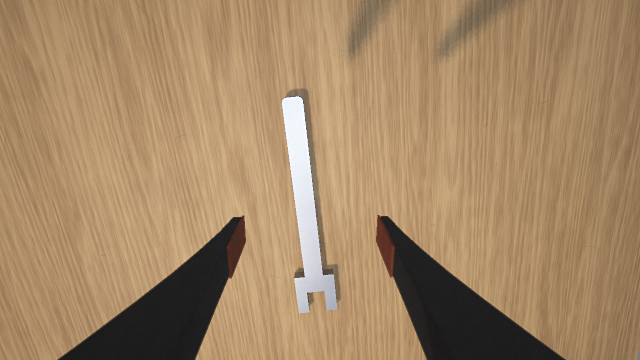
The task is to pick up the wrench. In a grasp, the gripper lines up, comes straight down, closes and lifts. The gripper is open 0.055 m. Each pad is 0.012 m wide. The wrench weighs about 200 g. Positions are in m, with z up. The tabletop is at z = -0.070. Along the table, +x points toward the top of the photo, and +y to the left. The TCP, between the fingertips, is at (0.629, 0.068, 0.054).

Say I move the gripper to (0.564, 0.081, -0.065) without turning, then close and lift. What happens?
It's held firmly, and lifts cleanly.
